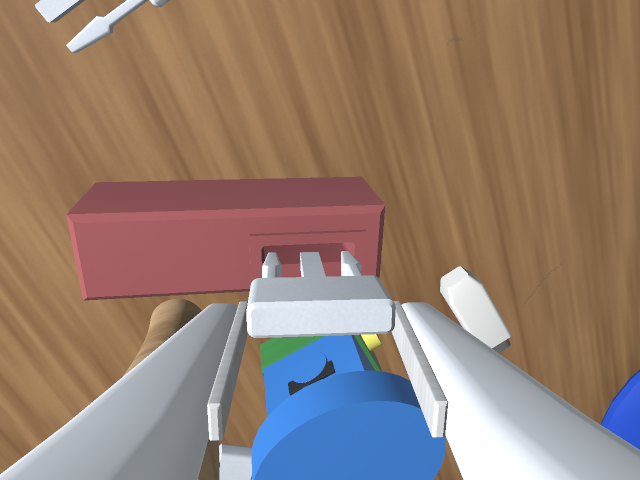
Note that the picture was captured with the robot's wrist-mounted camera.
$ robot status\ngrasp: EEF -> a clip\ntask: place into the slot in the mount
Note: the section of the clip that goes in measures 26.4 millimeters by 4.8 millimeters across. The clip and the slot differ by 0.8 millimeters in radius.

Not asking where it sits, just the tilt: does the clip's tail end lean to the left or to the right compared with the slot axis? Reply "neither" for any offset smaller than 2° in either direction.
neither
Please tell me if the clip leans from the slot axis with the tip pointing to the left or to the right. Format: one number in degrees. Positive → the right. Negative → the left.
+1
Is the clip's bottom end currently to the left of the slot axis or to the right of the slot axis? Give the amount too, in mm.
Left, 0.3 mm
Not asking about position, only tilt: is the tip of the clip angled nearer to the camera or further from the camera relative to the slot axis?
Further
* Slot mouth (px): [308, 253]
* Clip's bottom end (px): [309, 259]
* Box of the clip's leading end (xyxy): [267, 250, 350, 268]
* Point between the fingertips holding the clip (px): [319, 313]
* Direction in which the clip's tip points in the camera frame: [-0.08, -0.24, 0.97]
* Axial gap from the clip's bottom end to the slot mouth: 4.0 mm
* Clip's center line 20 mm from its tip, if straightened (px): [319, 293]
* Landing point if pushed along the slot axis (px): [307, 253]
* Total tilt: 10°
